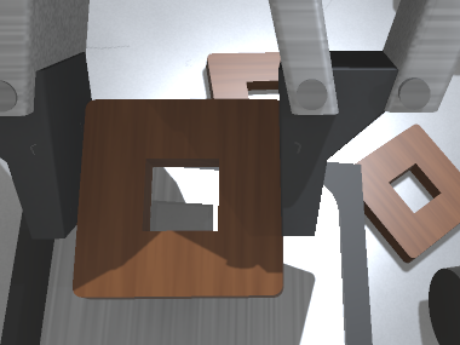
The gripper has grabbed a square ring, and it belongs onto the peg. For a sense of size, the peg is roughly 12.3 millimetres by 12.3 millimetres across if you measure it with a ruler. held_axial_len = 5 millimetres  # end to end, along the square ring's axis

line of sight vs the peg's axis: 21.3 degrees
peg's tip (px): (181, 228)
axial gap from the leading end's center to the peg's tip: 13 mm
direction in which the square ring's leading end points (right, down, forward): [-0.02, 0.23, 0.97]
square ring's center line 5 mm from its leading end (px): (181, 194)
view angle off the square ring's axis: 16.4 degrees
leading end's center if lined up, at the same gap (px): (186, 202)
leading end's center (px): (186, 201)

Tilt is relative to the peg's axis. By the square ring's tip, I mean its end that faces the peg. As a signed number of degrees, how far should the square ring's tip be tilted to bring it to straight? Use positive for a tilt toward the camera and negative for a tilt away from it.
+12.5°
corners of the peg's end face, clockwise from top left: (157, 203), (208, 207), (206, 254), (153, 251)

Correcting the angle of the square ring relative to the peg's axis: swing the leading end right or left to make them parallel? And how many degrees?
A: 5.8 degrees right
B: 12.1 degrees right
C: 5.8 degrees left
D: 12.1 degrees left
D

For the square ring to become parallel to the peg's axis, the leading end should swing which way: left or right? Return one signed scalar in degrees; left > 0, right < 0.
12.1
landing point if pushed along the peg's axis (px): (182, 227)

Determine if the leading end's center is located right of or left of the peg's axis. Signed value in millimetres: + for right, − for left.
0
